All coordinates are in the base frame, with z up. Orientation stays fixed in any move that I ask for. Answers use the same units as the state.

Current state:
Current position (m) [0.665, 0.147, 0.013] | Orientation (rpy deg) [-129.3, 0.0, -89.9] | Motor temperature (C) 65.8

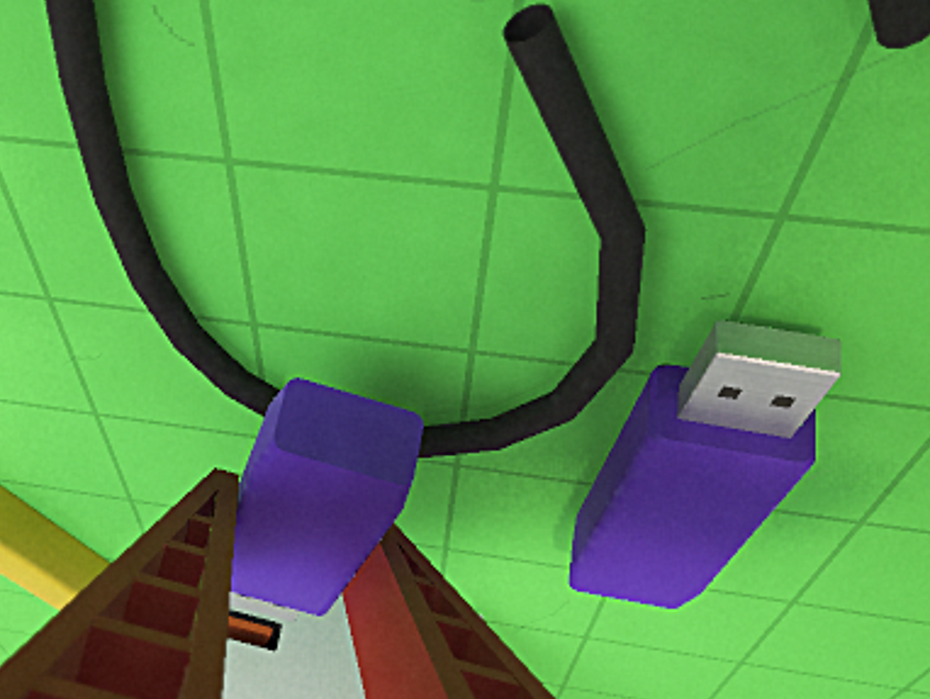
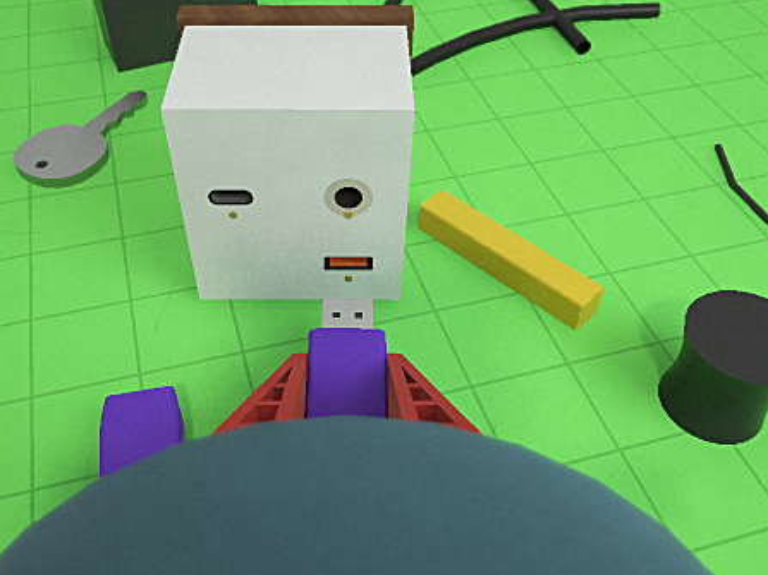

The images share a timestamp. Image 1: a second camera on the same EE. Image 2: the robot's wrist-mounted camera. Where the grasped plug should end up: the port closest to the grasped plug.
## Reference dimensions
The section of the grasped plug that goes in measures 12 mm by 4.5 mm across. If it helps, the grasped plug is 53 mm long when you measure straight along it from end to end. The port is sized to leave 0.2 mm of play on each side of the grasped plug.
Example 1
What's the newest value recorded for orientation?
[-129.3, 0.0, -89.9]
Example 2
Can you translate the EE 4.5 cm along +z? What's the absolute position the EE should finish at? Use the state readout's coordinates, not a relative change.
[0.665, 0.147, 0.058]
